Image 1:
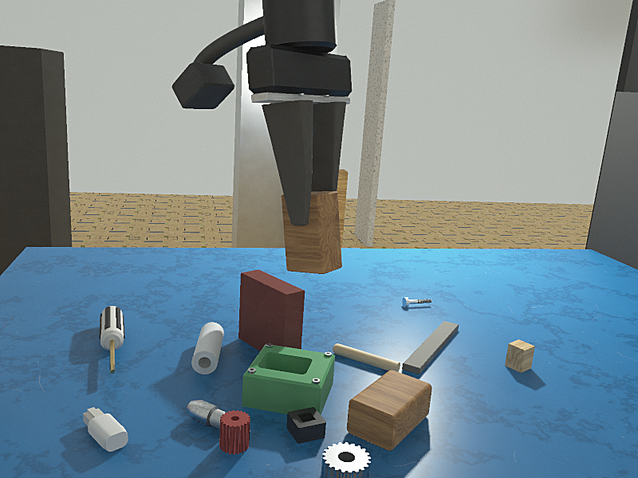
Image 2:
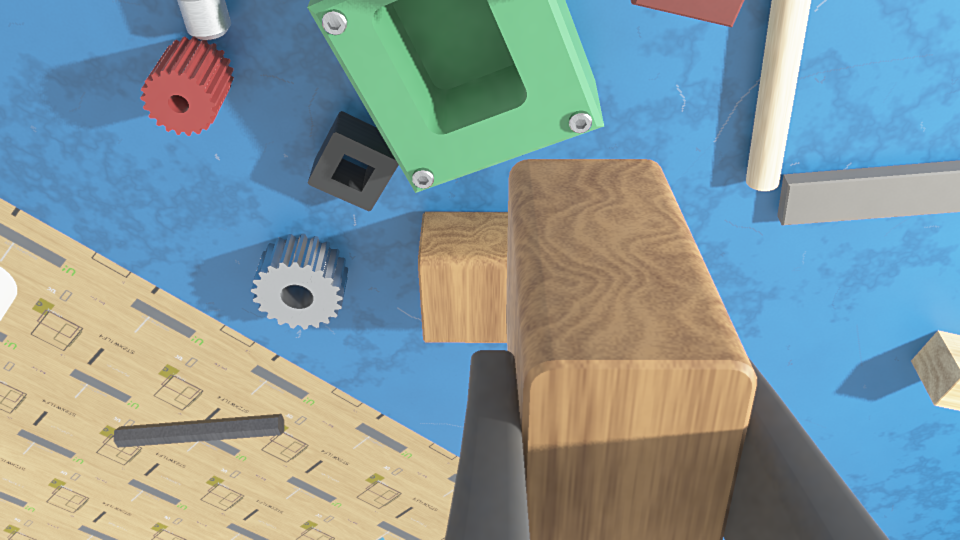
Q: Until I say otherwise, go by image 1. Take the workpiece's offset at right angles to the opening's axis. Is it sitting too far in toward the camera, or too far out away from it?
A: Too far out away from it

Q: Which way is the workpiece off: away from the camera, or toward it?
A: away

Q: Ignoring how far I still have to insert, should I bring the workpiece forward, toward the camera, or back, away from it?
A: I should bring it forward.

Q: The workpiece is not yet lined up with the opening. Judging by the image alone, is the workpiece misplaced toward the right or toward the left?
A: Toward the right

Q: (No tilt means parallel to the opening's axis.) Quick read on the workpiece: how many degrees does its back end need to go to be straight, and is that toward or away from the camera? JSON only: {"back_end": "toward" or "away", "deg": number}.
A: {"back_end": "toward", "deg": 6}

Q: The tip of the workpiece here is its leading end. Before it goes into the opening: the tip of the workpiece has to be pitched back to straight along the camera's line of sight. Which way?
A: Away from the lens

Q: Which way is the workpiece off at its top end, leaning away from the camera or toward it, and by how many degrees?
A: Away from the camera, 6°

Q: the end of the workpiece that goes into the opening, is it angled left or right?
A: right
